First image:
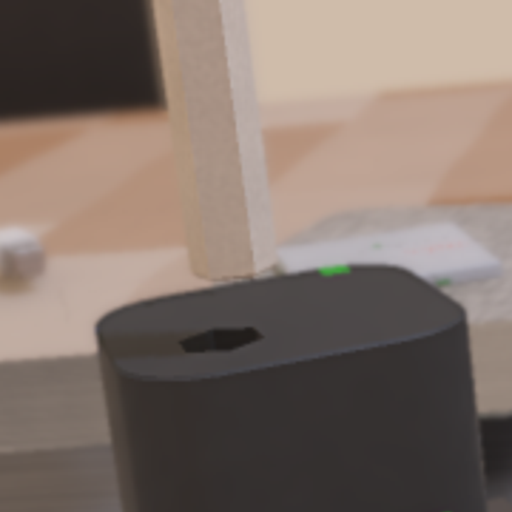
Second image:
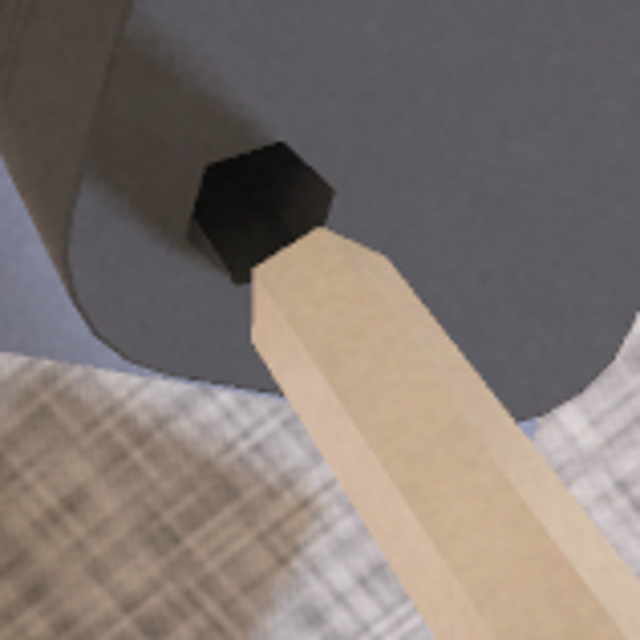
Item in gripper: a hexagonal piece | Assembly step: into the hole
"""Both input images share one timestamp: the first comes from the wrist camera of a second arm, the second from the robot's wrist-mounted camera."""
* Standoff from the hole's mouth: 0.67 cm
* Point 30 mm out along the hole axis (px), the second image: (428, 456)
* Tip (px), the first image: (235, 272)
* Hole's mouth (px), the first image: (221, 339)
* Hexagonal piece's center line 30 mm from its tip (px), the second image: (505, 567)
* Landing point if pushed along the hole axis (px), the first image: (244, 340)
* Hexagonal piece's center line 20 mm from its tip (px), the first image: (206, 58)
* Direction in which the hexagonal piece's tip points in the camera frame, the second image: [-0.13, -0.34, 0.93]
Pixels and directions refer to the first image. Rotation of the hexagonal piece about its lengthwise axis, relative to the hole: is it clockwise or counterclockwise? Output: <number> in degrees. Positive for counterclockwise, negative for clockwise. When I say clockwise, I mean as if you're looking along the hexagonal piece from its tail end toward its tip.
16
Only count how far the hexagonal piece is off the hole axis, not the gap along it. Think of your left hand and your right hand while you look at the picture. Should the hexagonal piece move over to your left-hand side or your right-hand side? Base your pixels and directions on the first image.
It should move over to the left-hand side.
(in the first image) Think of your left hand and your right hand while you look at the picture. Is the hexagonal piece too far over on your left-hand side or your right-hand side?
It's too far over on the right-hand side.
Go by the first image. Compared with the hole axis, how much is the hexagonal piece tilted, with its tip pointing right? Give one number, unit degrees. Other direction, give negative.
0
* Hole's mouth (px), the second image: (260, 214)
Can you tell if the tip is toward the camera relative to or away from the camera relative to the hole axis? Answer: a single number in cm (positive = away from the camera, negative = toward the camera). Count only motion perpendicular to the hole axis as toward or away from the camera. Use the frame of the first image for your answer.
-0.14
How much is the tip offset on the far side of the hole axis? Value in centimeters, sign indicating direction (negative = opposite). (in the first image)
-0.14
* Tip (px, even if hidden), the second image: (316, 296)
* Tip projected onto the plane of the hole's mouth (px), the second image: (284, 249)
